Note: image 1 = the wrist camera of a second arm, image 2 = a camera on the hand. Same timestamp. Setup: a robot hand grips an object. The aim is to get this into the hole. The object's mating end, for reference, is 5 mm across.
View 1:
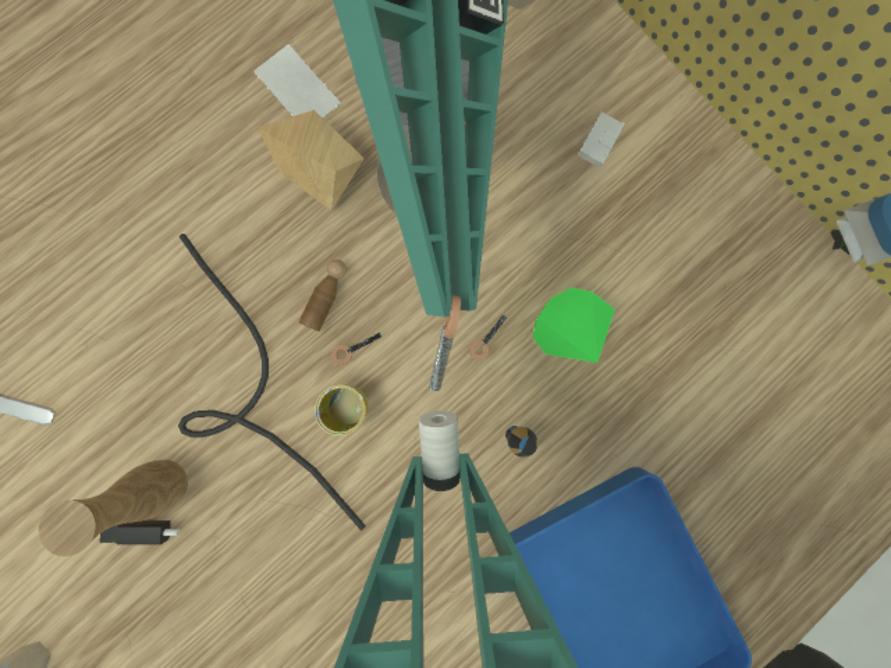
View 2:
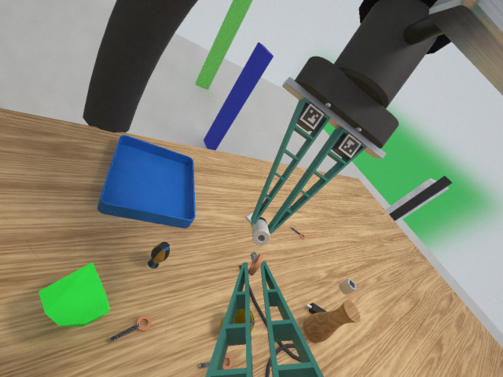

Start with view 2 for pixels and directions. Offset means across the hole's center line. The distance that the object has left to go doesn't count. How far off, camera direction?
10 mm too far from the camera.
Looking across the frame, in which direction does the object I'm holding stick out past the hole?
To the left.
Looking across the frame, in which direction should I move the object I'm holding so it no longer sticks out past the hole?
To the right.
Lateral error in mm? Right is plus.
-8 mm
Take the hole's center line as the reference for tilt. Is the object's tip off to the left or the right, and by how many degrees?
The left, 2°
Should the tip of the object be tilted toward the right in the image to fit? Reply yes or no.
yes
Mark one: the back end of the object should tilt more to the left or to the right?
left
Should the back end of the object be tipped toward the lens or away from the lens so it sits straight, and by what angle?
Away from the lens, 23°
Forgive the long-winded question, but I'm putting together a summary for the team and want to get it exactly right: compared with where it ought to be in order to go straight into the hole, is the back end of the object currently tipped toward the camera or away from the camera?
Toward
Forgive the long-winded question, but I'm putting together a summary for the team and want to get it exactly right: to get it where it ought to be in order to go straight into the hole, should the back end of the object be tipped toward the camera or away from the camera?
Away
